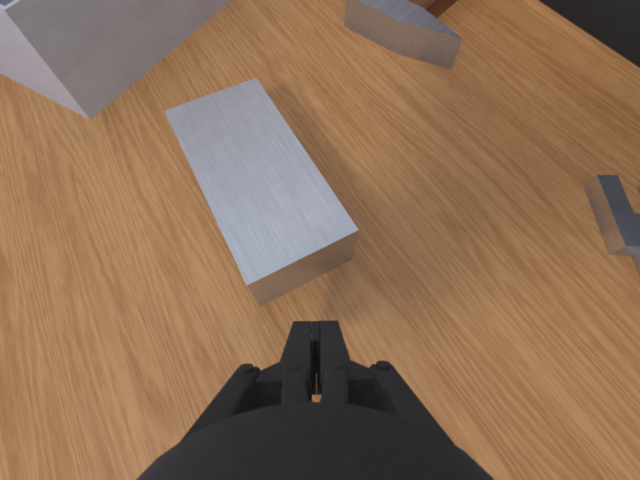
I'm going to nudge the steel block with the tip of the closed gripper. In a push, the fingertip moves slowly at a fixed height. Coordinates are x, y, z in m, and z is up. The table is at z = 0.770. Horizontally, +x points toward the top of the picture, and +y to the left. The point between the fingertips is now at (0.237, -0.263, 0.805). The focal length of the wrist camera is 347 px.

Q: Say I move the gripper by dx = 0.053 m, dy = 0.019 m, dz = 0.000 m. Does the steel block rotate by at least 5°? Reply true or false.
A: false

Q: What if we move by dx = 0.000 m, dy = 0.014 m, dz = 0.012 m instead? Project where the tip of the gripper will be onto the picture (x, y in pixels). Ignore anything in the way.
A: (283, 339)

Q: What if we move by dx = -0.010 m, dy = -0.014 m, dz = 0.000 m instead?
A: (346, 367)
